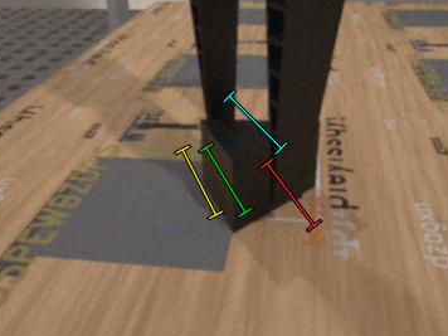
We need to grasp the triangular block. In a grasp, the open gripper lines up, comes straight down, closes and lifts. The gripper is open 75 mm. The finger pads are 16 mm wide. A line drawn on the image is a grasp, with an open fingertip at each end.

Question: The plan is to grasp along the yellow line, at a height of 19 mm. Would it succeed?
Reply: No
